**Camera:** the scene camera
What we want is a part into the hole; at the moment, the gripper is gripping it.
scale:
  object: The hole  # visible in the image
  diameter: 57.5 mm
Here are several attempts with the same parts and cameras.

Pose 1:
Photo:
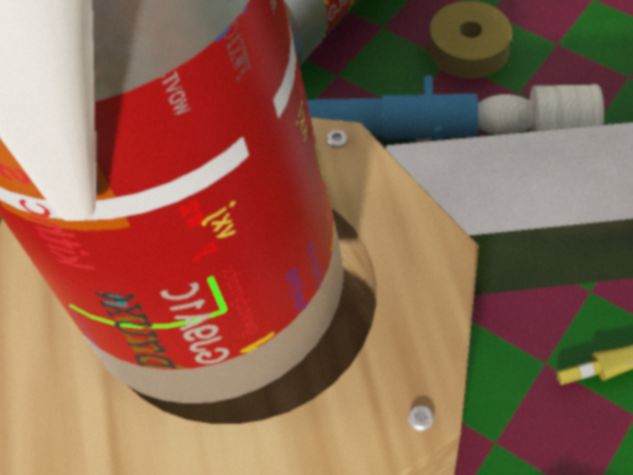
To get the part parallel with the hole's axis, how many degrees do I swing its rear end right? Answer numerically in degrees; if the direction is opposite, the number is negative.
+4.7
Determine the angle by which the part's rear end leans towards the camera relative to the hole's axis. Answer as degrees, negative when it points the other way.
-2.3
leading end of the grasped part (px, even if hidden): [216, 286]
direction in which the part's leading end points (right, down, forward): [0.08, 0.60, 0.80]

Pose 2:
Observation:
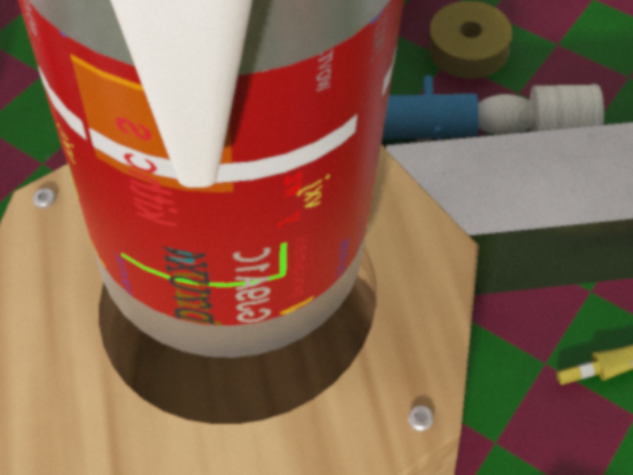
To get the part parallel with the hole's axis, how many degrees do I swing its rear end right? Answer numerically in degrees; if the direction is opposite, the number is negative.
-4.5
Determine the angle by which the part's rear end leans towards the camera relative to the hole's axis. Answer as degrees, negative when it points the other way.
+4.4
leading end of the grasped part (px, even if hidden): [233, 239]
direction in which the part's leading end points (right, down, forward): [-0.11, 0.54, 0.83]

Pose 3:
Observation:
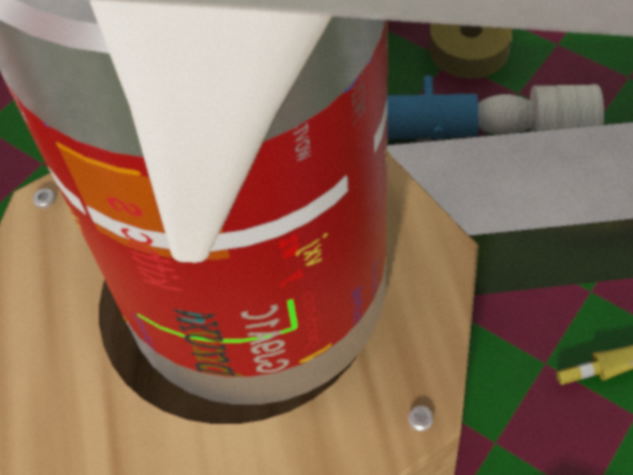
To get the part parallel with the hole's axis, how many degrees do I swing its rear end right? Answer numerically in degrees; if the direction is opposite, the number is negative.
+0.8
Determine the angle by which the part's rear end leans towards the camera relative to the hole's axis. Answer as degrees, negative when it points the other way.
+3.2
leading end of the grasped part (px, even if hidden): [258, 285]
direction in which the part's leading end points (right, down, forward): [-0.01, 0.54, 0.84]

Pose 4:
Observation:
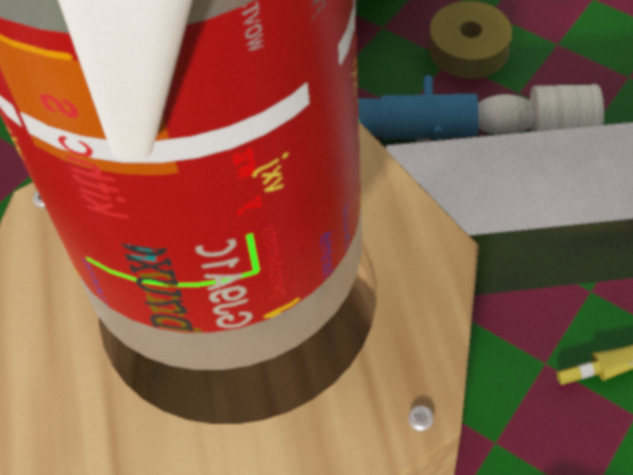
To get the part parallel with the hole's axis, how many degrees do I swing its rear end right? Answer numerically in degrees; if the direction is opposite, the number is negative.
0.0
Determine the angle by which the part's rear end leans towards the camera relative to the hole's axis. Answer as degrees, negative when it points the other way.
+0.1
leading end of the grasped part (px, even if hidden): [225, 248]
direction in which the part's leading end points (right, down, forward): [-0.01, 0.59, 0.81]

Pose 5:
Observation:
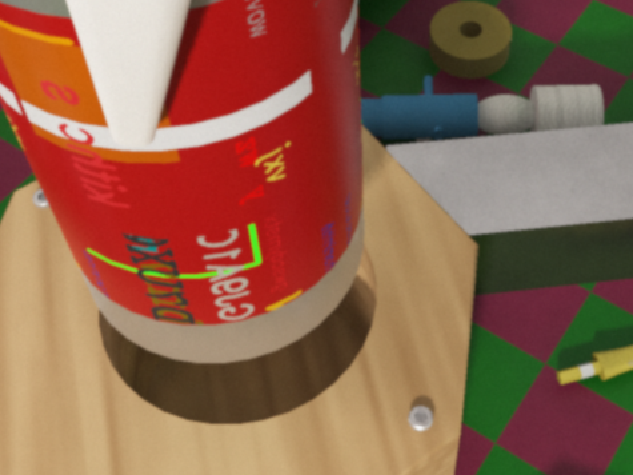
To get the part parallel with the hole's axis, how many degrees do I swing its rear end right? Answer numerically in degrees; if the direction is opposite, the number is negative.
0.0
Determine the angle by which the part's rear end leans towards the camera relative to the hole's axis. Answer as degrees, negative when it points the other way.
0.0
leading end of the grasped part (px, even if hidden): [226, 242]
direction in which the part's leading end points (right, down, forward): [-0.01, 0.59, 0.81]

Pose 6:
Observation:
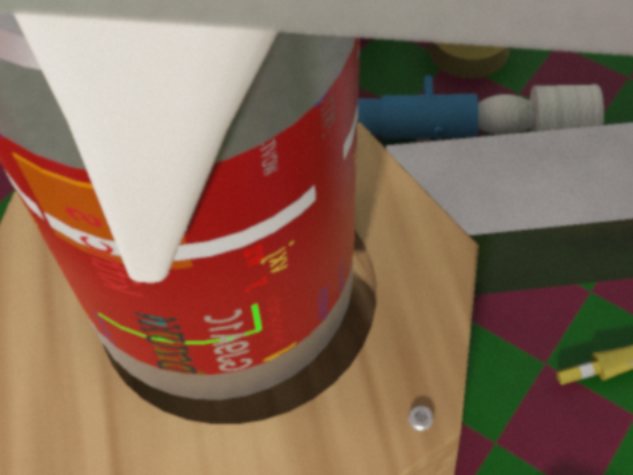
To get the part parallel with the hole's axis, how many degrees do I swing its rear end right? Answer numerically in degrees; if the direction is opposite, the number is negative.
-0.4
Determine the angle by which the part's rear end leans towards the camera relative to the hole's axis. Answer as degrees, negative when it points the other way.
+6.5
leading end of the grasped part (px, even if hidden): [222, 275]
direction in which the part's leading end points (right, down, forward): [-0.05, 0.50, 0.86]

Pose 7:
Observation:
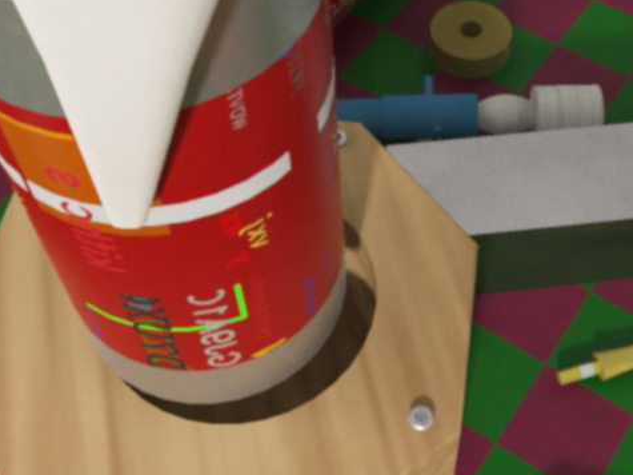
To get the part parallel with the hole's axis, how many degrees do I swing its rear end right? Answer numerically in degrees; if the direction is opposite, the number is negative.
0.0
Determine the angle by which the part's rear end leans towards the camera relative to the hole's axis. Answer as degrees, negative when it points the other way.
0.0
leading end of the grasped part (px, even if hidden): [217, 287]
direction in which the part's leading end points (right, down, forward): [-0.01, 0.59, 0.81]

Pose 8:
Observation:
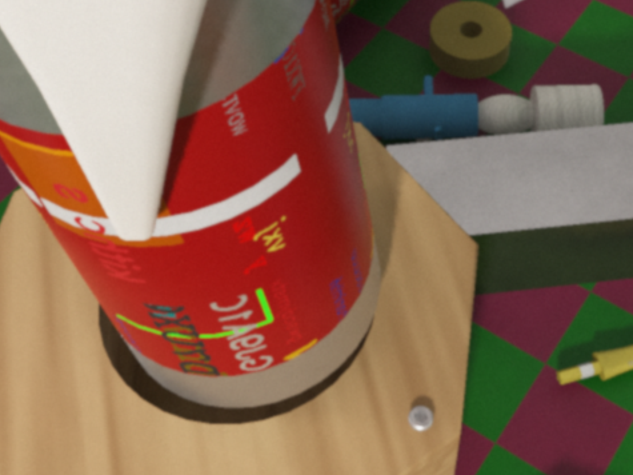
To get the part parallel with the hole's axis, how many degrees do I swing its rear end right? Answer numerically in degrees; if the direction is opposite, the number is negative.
+5.3
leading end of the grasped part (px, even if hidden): [253, 290]
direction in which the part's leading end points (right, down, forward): [0.08, 0.58, 0.81]
